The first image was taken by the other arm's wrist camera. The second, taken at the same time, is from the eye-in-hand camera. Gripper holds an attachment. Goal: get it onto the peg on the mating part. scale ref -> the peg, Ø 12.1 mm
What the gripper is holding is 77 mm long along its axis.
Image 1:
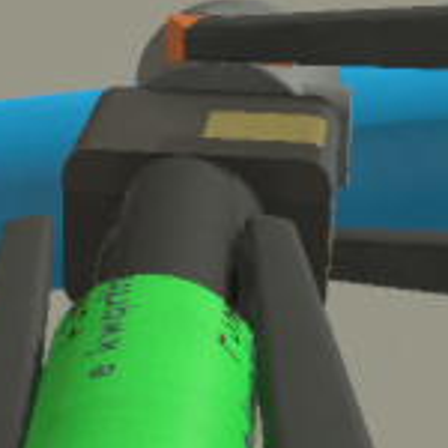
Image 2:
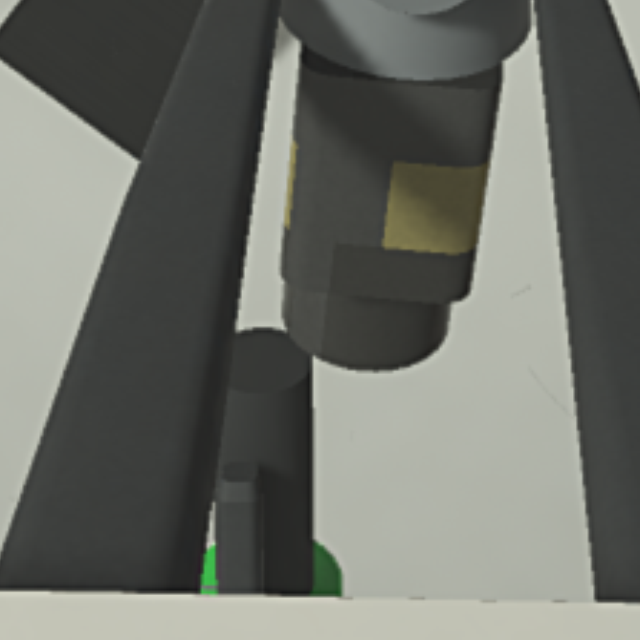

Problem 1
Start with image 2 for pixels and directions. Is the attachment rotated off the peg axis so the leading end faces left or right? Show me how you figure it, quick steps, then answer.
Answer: Leading end at (365, 317)
30 mm back along its center line: (391, 96)
If it were straight, that would be at (366, 89)
The difference has a component of 24.9 px right
At about 9.34 px/mm, that's 24.9 / 9.34 = 2.7 mm
Its rear end leans asin(2.7 / 30) = 5° that way, so its leading end points left
Answer: Left

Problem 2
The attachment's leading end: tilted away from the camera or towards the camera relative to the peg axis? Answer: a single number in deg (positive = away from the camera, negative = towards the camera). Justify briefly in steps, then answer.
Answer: If it were straight, the attachment would be seen about 53° from end-on
It's seen about 51° from end-on
Its rear end leans 53 - 51 = 2° towards the camera, so its leading end points away from the camera
Answer: 2

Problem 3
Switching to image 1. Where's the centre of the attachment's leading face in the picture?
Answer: (180, 285)

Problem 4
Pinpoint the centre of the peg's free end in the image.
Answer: (181, 209)

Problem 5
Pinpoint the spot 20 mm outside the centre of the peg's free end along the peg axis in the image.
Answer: (194, 135)

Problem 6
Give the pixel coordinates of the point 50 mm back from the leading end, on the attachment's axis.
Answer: (221, 145)

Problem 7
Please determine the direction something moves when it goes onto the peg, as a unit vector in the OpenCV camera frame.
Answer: [-0.09, 0.44, -0.90]

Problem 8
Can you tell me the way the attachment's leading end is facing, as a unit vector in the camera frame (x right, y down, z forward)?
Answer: [-0.12, 0.35, -0.93]

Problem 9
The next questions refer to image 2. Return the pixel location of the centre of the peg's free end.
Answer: (260, 359)

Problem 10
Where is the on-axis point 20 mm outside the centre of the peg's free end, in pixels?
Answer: (257, 214)

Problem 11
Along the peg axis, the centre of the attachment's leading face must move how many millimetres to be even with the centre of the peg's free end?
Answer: 5.9 mm

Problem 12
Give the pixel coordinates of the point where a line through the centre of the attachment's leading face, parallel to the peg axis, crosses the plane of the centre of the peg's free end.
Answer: (364, 358)

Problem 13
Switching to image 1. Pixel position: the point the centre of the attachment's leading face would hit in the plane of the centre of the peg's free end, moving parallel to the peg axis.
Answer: (176, 309)

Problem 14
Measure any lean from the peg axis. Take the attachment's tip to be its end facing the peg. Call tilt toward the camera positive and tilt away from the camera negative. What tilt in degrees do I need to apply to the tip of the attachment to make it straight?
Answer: -5°

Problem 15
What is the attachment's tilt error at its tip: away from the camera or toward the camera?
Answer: The tip is off by 5° toward the camera.
